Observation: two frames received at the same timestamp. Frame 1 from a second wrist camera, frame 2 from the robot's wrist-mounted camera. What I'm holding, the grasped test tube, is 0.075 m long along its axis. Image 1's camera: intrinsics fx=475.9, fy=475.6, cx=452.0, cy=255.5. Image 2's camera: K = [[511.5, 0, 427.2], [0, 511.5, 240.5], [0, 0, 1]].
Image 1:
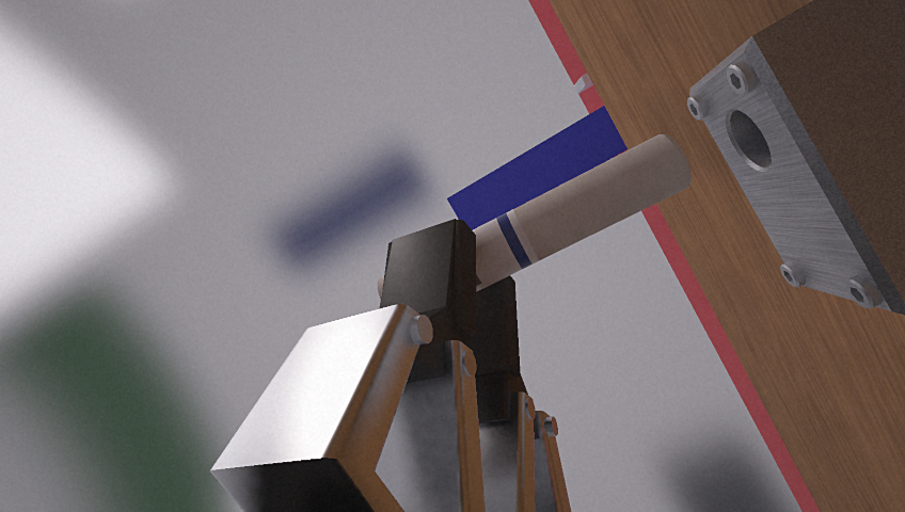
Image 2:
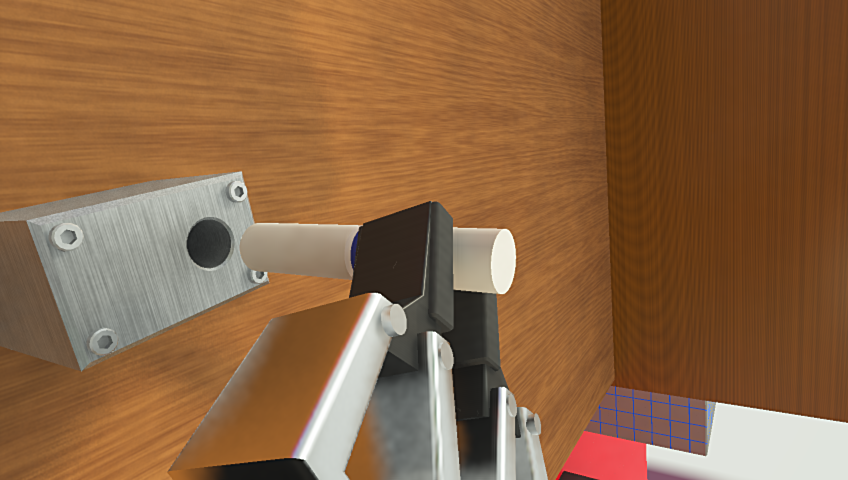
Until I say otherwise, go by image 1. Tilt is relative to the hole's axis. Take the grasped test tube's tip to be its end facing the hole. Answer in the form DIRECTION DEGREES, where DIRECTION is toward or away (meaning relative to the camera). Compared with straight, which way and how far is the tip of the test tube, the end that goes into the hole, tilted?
away 2.5

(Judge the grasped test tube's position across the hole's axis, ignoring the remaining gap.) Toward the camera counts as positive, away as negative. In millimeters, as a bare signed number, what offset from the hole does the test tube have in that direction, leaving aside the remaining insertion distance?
2.2

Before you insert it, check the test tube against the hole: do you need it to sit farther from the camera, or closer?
Farther

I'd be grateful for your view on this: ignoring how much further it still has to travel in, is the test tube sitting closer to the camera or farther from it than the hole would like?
closer

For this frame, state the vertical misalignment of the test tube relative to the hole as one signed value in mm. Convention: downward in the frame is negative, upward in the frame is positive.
+3.9 mm

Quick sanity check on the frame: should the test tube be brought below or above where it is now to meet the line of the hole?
Below

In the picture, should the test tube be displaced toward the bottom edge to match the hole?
Yes

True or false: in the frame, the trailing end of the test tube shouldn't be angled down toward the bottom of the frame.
False

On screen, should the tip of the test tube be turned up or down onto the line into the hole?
up
